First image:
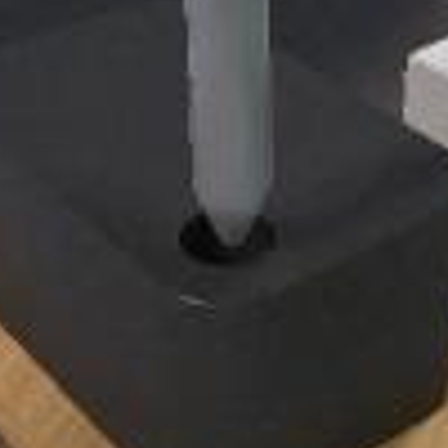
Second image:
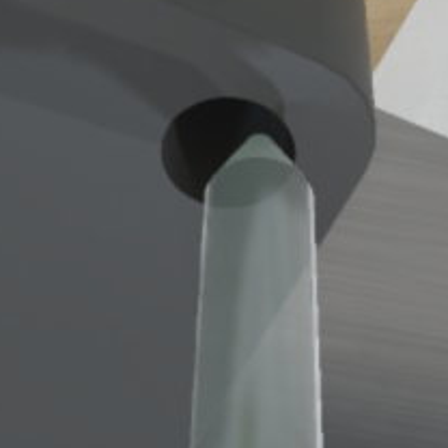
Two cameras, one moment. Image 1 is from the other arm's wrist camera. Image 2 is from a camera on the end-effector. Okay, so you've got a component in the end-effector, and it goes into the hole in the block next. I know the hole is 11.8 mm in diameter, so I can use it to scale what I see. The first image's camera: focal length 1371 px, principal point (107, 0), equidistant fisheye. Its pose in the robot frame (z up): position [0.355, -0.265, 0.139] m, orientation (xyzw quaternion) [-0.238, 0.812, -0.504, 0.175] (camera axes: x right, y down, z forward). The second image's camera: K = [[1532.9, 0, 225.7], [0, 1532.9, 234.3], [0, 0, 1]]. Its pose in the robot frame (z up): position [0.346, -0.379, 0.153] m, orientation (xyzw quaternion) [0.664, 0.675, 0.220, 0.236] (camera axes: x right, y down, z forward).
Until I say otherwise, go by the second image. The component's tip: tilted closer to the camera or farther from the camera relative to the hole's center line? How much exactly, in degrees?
1° closer

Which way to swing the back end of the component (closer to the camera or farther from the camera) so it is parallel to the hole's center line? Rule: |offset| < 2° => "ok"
ok

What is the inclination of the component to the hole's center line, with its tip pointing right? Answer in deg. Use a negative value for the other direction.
0

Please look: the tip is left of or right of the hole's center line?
Right

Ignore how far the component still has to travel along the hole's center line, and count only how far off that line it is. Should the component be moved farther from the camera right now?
Yes

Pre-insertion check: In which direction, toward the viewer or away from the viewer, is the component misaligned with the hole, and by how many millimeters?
Toward the viewer, 2.3 mm
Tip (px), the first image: (232, 241)
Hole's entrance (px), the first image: (227, 237)
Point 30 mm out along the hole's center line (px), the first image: (226, 12)
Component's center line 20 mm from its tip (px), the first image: (229, 93)
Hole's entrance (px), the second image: (228, 154)
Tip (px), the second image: (259, 144)
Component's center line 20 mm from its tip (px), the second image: (257, 298)
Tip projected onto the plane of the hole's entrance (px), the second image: (259, 132)
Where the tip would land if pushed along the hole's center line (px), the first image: (232, 254)

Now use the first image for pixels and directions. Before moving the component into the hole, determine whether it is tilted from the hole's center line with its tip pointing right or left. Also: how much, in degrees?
1° right

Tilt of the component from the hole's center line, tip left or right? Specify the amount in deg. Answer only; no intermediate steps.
1° right
